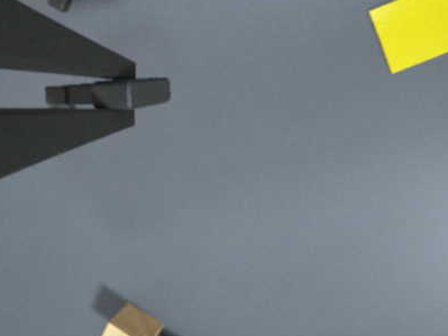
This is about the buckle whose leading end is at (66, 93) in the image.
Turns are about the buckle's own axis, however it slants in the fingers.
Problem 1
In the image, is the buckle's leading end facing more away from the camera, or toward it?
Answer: Away
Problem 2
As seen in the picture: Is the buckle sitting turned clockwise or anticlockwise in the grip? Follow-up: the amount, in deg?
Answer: Anticlockwise, 6°
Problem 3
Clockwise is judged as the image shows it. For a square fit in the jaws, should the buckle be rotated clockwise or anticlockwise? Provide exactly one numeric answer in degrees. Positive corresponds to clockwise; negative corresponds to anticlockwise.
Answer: 6
